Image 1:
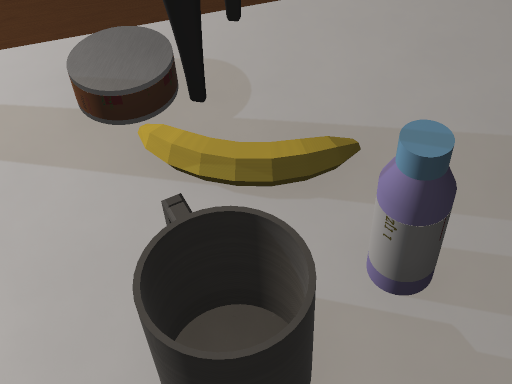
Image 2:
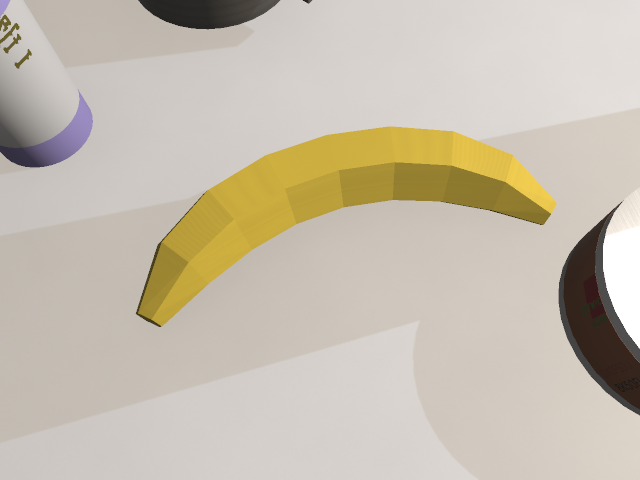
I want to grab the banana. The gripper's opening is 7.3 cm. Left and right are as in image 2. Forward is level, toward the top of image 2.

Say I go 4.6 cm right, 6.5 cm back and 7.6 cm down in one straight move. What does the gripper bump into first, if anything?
Nothing
